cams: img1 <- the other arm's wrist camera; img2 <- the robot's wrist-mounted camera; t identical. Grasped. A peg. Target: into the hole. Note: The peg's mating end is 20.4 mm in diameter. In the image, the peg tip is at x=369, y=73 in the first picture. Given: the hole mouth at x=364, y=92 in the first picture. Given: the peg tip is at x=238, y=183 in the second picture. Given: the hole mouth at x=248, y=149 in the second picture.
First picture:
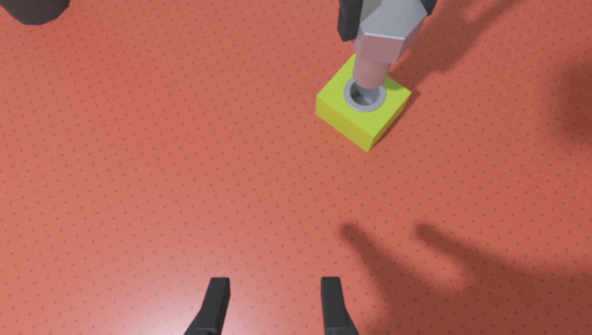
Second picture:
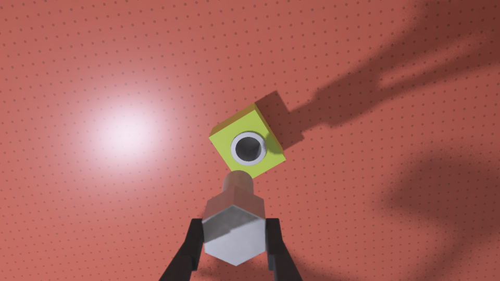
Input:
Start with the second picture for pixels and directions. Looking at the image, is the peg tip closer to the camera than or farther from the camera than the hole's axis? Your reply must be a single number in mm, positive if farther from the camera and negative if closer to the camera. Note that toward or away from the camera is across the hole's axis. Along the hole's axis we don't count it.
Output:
9
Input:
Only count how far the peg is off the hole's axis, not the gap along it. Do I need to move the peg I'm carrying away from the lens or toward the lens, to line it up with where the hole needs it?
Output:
I need to move it toward the lens.
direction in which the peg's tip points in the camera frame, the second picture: [0.00, -0.31, 0.95]
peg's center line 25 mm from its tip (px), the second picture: x=237, y=202
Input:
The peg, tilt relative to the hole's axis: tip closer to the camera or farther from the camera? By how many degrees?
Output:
0 degrees
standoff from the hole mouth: 44 mm
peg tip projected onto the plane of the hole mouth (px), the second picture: x=240, y=159
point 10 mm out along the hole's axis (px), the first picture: x=366, y=85
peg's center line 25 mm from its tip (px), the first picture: x=376, y=49
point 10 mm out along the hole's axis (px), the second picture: x=248, y=153
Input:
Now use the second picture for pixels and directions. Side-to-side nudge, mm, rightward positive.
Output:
6 mm
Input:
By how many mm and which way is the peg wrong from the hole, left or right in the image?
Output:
6 mm left
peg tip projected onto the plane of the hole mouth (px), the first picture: x=360, y=106
